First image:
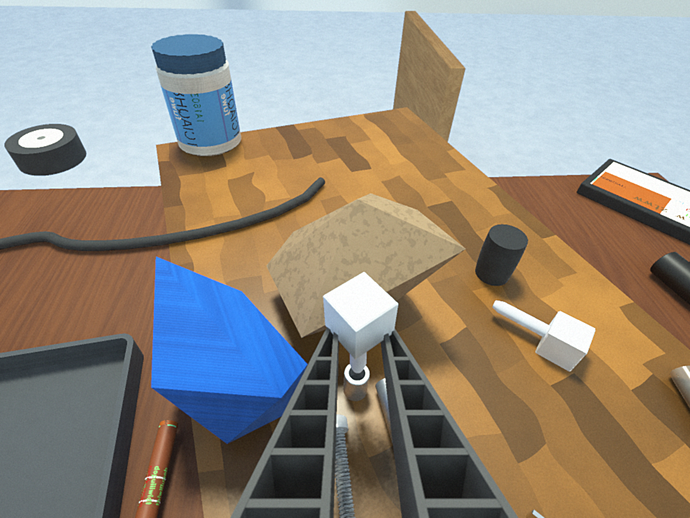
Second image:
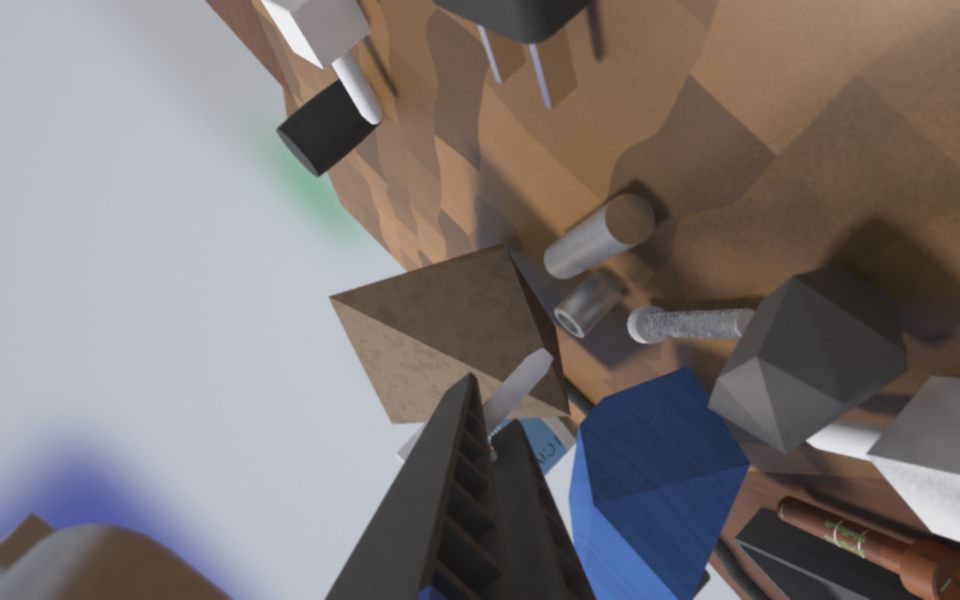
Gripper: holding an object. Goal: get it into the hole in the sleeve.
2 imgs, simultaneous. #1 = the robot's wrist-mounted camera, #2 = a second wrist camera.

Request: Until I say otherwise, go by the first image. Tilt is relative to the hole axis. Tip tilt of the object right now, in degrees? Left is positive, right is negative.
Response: -2°
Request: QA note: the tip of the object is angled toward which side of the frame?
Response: Right
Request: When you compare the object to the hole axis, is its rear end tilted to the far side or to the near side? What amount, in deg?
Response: near side, 1 degree
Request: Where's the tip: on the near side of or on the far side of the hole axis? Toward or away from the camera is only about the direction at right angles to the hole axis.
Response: near side
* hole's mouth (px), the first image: (357,372)
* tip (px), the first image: (357,368)
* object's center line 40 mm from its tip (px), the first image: (360,309)
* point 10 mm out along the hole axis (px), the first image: (358,360)
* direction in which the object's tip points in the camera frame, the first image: [0.00, 0.69, 0.72]
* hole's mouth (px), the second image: (567,323)
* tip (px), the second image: (547,353)
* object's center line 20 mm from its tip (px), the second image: (495,409)
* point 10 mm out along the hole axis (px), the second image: (542,349)
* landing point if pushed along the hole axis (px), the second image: (574,326)
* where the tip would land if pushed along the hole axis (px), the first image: (356,380)
